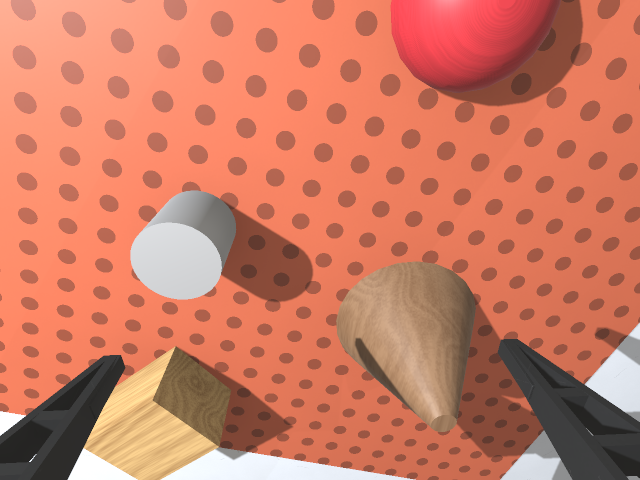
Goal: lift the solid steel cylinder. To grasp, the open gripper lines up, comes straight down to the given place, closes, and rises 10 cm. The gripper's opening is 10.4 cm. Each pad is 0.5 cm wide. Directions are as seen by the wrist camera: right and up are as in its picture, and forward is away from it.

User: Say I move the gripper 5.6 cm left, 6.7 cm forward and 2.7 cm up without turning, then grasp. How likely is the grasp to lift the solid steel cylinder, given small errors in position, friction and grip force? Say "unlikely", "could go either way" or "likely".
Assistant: likely

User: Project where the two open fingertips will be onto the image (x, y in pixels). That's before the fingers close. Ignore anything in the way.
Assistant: (78, 254) and (307, 247)
